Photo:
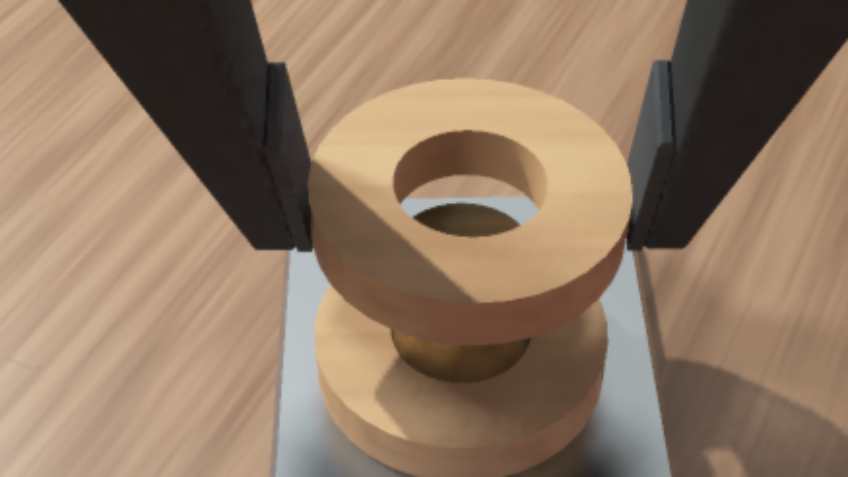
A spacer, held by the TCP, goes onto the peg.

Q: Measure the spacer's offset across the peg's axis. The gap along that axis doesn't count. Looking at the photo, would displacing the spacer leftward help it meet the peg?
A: Yes
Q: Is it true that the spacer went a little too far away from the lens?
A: Yes
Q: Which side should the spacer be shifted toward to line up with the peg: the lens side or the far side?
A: the lens side
